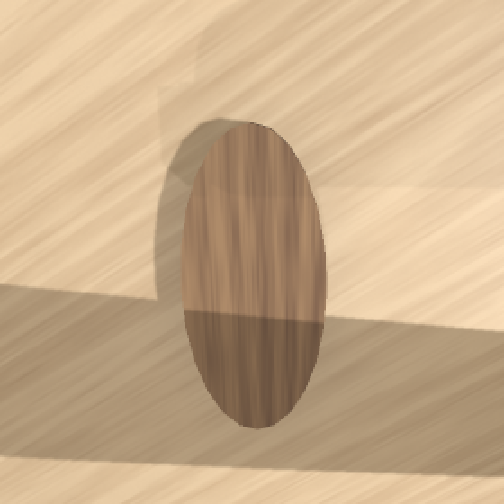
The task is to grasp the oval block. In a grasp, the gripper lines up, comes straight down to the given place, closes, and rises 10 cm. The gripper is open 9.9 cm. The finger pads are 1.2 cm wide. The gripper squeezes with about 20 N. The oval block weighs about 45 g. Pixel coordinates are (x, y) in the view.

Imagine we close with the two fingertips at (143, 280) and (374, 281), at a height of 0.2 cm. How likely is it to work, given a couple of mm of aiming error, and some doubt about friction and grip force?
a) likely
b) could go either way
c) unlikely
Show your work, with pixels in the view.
Way in: clear.
The fingers overlap it by 1.0 cm from their tips.
Width at the pads: 6.0 cm
Once gripped, the pads press on it head-on.
Weight: about 45 g
Center of mass: (254, 285), 0.2 cm horizontally from the middle of where it's gripped
The pads can hold that.
Answer: a
